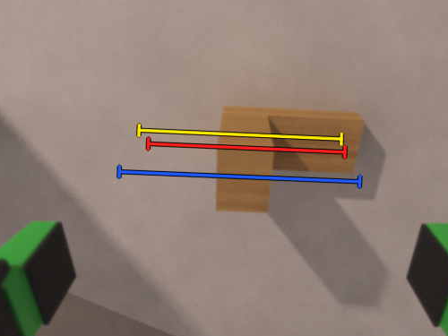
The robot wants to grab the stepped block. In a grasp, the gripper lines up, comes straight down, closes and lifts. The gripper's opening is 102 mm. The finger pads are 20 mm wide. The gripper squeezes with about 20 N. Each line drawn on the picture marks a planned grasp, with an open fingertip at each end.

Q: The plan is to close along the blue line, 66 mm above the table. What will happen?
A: The fingers miss it, and close on air.
